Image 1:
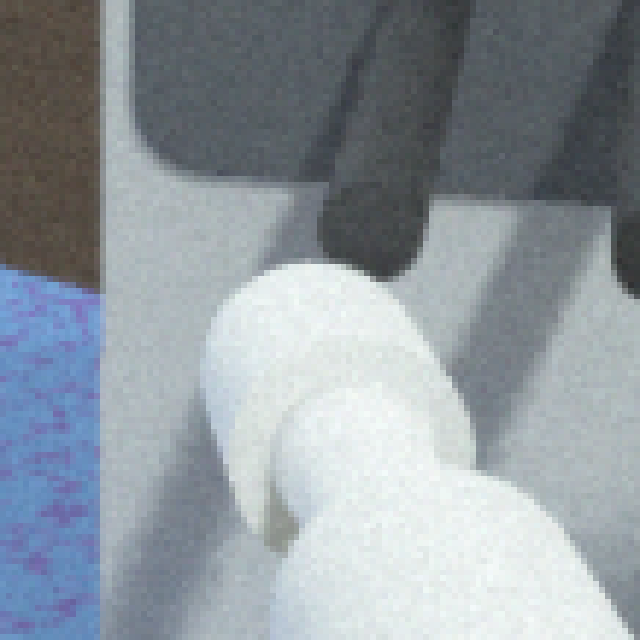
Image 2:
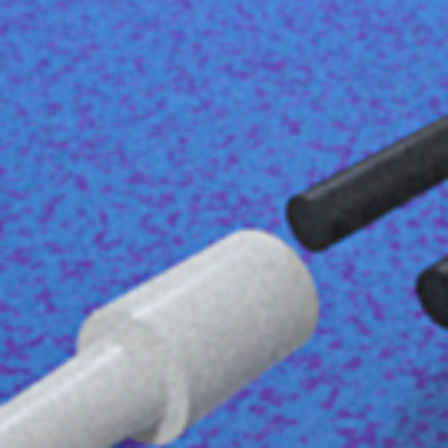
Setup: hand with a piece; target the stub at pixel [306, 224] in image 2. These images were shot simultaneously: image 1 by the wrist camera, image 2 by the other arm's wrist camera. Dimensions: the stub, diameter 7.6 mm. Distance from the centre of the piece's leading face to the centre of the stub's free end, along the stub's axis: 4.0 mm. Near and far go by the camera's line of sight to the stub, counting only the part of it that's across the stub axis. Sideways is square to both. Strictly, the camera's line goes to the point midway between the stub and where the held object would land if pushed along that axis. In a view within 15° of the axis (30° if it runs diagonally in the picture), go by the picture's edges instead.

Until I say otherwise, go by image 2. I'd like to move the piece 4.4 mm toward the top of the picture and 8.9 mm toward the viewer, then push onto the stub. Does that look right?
Not yet. Swing the piece's rear end 14° away from the viewer, pivoting on its leading end. Then make that move, and guide it straight on.
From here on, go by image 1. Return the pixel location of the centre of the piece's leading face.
[311, 372]
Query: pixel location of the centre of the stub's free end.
[370, 232]
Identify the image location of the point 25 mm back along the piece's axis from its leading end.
[354, 461]
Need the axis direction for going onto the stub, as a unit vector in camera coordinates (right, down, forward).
[0.02, -0.47, 0.88]
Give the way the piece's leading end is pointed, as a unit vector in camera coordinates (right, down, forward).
[-0.19, -0.34, 0.92]
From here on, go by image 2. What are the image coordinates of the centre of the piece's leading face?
[265, 290]
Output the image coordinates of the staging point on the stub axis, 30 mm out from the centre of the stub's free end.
[96, 341]
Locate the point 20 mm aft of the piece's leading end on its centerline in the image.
[156, 361]
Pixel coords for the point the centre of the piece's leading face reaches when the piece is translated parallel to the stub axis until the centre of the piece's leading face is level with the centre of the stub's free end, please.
[290, 276]
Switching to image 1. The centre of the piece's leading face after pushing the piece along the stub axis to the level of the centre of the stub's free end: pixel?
[317, 352]
